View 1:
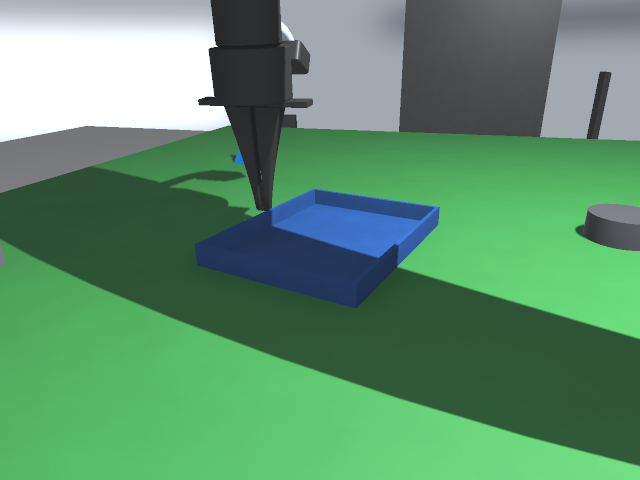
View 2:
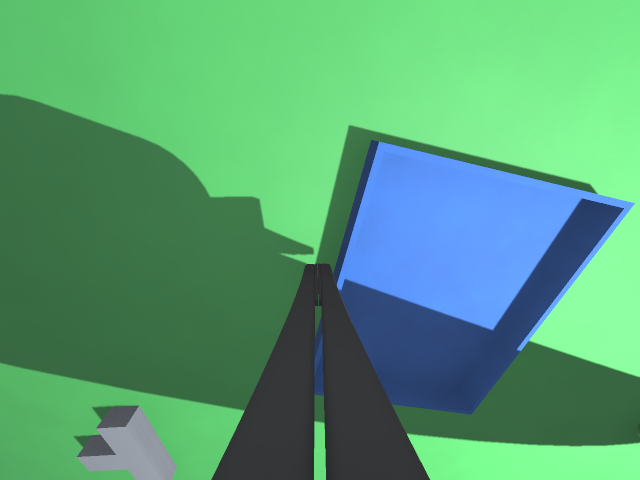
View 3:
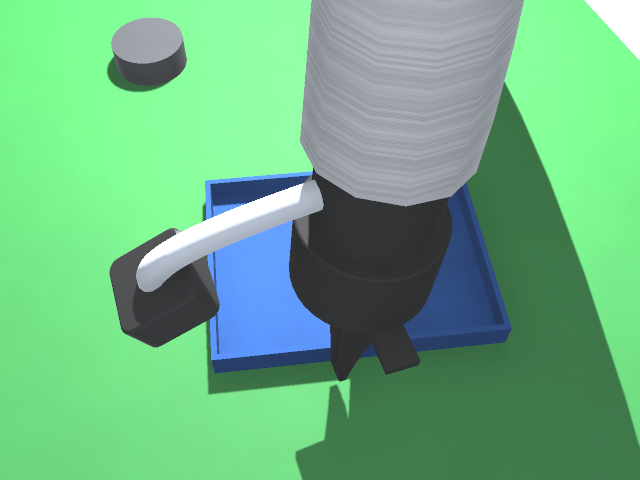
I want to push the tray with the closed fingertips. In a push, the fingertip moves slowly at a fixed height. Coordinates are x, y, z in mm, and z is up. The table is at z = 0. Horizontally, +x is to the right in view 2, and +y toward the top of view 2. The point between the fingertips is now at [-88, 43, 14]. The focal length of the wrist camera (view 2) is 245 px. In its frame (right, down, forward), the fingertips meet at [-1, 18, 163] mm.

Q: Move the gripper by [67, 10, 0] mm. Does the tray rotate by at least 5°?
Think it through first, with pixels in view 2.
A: The push goes from [317, 266] to [419, 252].
In view 2, it goes mostly right.
The center of mass is at [429, 302]. Projected to the push's height, it's at [434, 310].
The push's line passes above the center of mass.
Pushing right, above the center of mass, turns it clockwise.
Answer: Yes.

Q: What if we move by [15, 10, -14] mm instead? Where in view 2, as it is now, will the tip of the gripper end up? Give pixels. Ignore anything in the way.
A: [338, 244]

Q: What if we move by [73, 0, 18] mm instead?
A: [438, 280]
